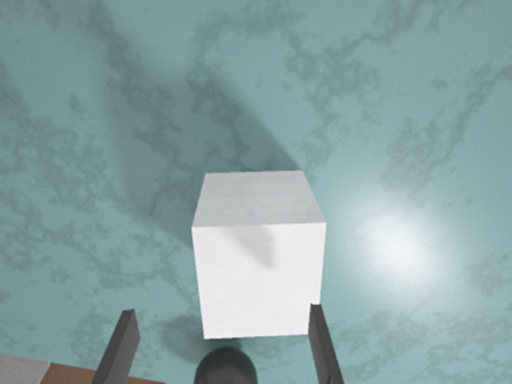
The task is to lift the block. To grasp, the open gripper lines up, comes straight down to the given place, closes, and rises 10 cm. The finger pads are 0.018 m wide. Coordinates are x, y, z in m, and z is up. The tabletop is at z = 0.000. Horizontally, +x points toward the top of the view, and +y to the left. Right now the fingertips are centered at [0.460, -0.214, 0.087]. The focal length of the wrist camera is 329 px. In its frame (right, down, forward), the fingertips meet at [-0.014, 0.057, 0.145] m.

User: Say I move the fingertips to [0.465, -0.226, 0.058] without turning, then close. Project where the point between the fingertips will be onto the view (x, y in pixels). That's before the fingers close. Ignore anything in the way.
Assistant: [251, 270]

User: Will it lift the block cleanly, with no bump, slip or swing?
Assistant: Yes.

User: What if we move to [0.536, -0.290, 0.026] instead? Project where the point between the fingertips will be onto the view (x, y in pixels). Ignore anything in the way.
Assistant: [371, 115]

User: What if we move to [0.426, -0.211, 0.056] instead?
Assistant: [225, 323]
